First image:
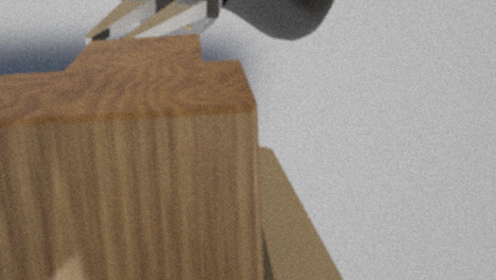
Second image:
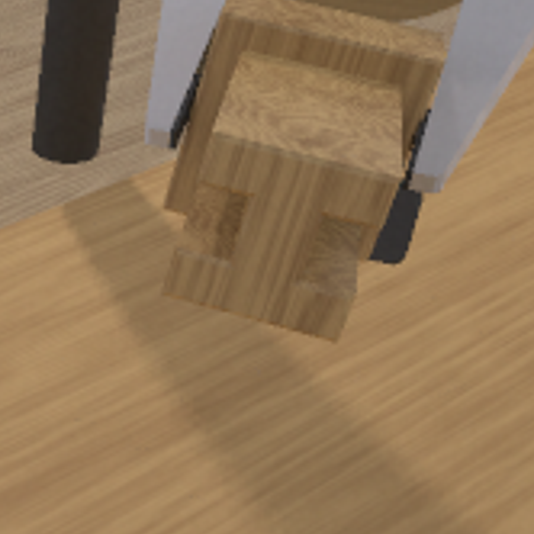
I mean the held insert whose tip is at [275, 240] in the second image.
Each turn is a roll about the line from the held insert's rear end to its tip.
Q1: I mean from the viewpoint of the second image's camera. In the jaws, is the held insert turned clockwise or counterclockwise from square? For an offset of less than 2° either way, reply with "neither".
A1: clockwise
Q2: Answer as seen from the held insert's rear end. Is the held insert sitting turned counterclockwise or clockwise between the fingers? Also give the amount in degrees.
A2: 6° counterclockwise
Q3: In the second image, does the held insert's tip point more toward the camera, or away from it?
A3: toward
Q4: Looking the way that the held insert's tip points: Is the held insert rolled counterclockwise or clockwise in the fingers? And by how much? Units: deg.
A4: 6° counterclockwise
